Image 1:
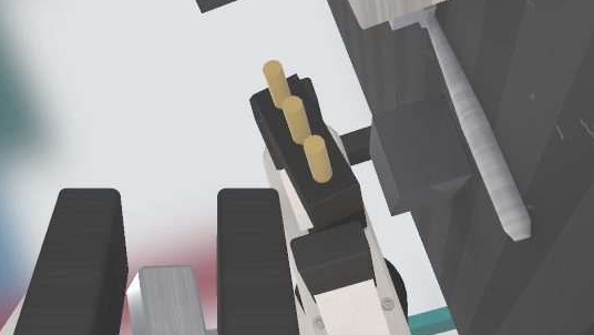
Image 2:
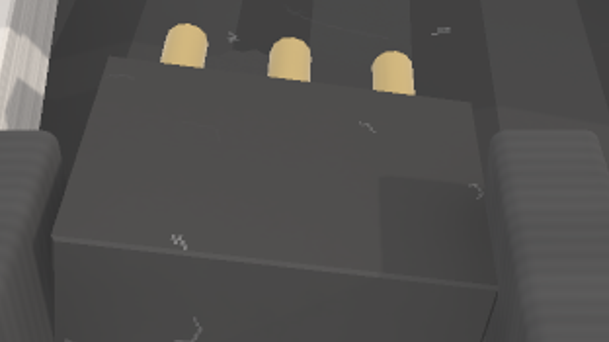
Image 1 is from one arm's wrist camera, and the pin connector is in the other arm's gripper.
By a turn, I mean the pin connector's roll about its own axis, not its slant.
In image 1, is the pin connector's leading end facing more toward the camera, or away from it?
toward
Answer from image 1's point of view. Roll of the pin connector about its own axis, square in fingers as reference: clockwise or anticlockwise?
anticlockwise
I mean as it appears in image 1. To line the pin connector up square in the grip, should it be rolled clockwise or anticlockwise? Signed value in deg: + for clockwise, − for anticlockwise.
+9
